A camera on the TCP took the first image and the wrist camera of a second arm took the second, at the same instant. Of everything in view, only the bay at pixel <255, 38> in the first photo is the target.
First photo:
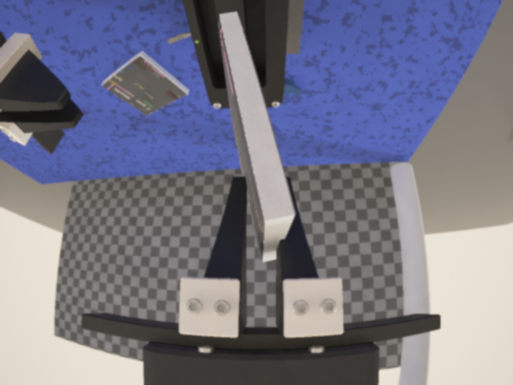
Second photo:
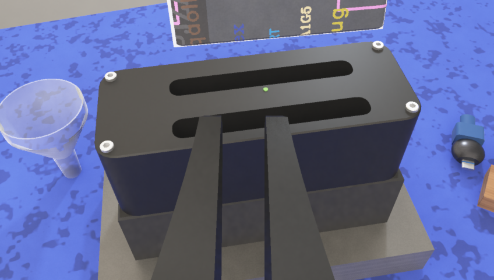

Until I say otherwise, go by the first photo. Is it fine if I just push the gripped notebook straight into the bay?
No. Swing the gripped notebook's rear end 12° to the left, pivoting on its leading end. Shift the gripped notebook 9.4 mm to the right and 5.9 mm toward the viewer. Then slide it straight in.

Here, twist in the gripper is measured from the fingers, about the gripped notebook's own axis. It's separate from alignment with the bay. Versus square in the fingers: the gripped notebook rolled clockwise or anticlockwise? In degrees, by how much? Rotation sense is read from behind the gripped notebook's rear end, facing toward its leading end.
0°

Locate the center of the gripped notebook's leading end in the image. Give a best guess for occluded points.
(235, 82)

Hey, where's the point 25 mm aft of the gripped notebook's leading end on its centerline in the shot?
(243, 121)

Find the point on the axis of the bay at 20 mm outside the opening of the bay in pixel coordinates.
(255, 60)

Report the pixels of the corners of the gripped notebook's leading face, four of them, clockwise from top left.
(219, 16), (237, 13), (245, 125), (234, 127)

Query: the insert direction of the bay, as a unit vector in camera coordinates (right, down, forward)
[0.00, -0.93, 0.37]

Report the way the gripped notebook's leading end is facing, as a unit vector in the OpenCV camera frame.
[-0.21, -0.91, 0.35]

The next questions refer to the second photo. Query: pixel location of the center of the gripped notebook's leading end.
(279, 34)

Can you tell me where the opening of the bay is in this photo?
(262, 77)

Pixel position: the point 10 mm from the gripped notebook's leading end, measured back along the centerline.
(280, 9)

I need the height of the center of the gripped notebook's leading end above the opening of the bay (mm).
30.3

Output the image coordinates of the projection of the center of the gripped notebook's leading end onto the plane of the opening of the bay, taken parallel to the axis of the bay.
(277, 91)

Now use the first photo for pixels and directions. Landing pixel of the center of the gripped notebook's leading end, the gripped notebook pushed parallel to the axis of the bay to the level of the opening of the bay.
(238, 45)

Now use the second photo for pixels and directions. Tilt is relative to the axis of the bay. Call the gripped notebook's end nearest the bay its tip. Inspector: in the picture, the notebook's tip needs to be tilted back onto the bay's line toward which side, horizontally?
Left

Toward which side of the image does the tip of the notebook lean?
Right

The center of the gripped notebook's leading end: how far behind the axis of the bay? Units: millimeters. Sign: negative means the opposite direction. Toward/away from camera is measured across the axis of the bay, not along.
-8.7

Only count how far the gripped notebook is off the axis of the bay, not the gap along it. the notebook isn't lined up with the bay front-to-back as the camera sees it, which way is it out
forward, toward the camera
